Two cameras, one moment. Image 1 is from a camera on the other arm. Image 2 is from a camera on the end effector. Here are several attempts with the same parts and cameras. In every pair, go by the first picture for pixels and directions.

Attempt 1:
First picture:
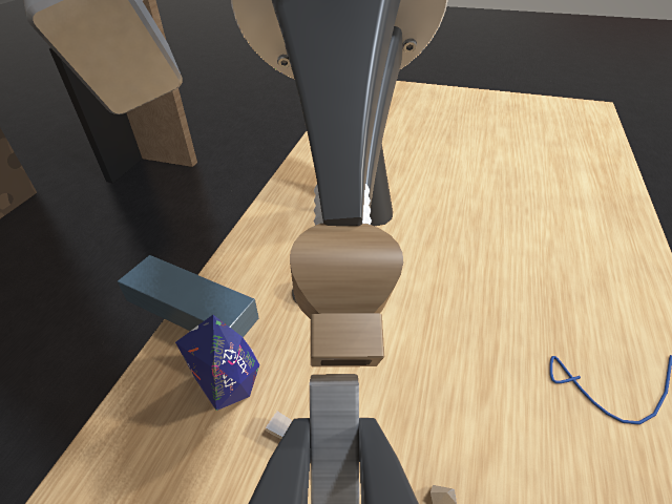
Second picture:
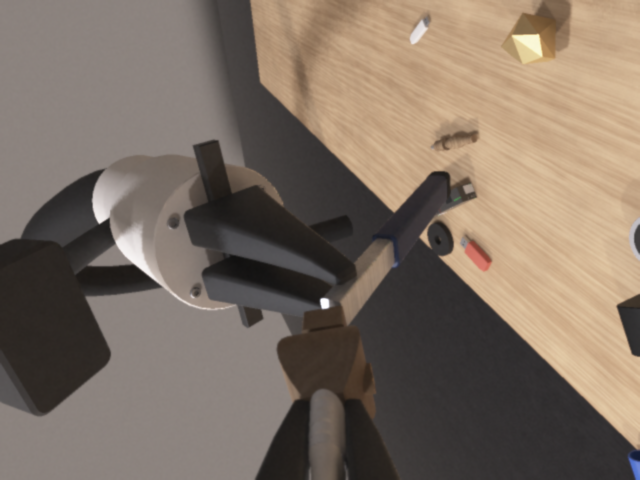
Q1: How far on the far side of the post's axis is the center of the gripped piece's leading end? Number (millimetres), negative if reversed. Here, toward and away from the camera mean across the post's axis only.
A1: 0
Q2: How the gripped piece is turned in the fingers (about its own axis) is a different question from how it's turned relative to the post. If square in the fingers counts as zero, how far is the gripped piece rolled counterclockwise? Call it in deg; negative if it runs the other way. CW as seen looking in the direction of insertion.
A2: 10.6
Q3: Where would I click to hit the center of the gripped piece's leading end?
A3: (345, 362)

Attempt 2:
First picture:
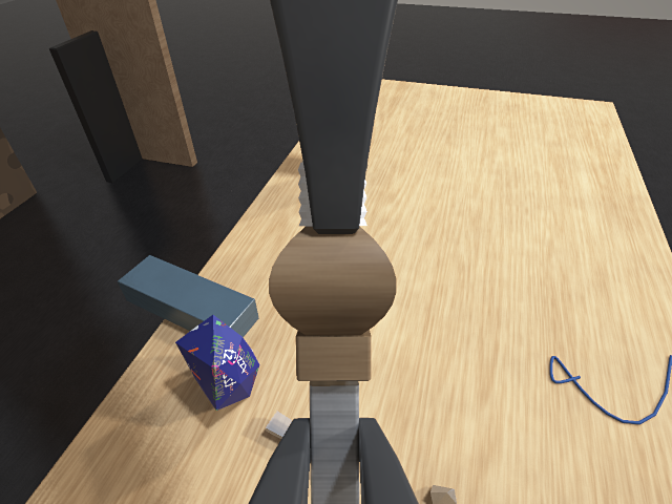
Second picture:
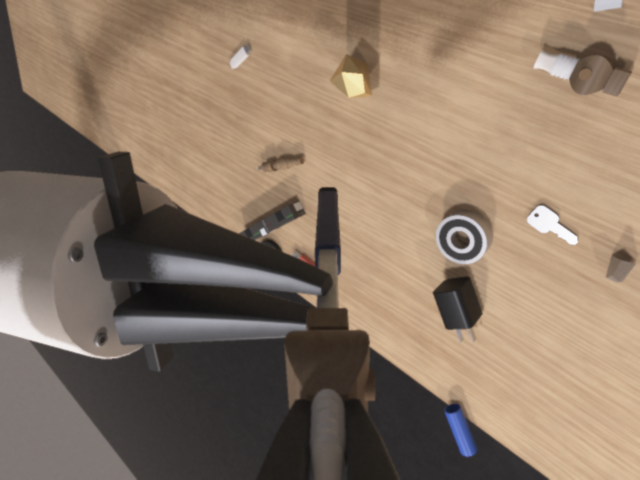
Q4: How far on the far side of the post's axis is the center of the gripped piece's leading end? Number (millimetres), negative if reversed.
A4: 0
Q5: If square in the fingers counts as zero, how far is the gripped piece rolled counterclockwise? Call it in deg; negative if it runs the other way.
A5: 0.0
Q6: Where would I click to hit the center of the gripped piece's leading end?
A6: (334, 371)

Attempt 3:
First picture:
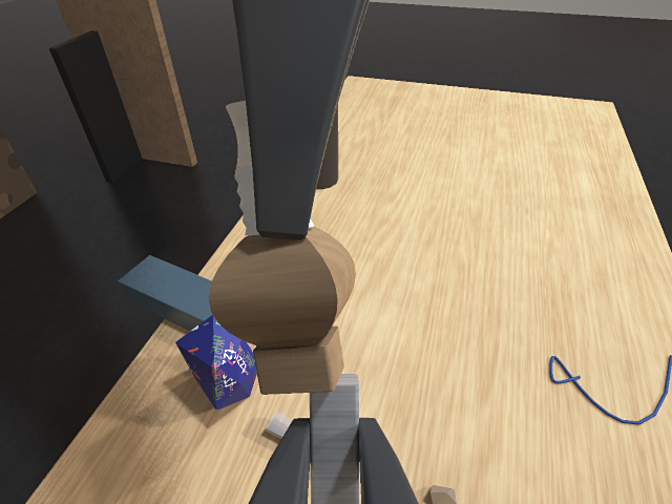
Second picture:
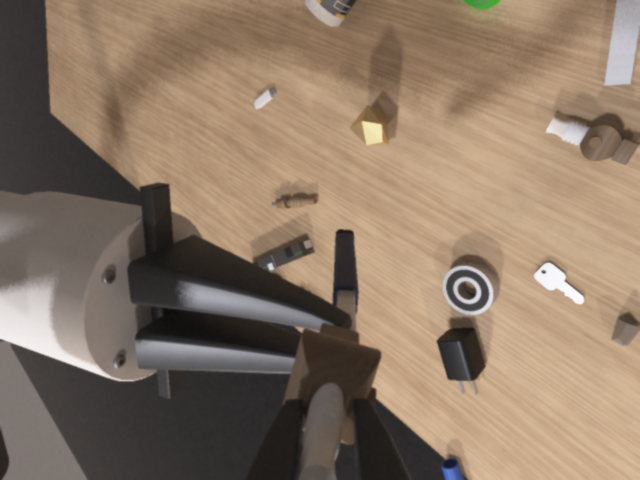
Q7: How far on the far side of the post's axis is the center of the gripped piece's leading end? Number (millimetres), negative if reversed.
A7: -4
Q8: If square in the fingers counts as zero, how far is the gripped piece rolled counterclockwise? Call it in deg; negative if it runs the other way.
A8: -15.9
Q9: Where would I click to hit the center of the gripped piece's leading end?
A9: (304, 380)
